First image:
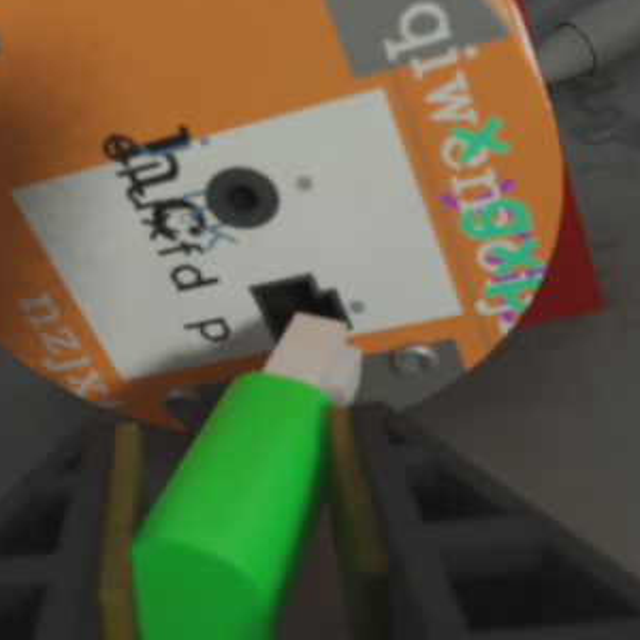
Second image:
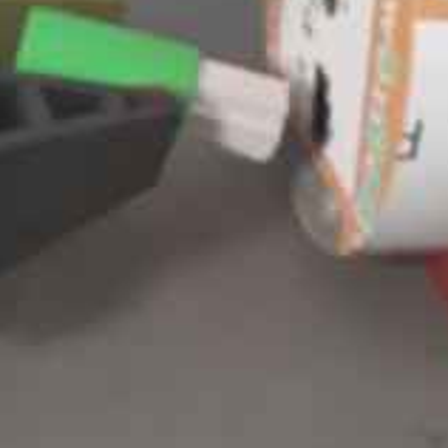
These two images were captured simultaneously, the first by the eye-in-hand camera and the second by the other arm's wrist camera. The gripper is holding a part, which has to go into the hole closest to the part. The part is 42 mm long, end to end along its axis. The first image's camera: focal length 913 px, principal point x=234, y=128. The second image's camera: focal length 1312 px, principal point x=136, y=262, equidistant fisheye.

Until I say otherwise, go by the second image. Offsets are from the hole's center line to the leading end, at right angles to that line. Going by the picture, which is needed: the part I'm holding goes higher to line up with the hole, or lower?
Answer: higher
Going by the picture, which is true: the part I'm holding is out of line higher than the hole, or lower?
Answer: lower
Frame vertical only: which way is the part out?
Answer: Toward the bottom
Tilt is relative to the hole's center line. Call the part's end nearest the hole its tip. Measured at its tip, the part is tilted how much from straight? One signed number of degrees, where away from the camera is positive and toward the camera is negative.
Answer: -2°
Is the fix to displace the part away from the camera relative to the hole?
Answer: Yes
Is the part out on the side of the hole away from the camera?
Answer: No
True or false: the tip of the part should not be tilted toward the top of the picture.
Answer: False
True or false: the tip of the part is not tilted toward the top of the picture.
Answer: True
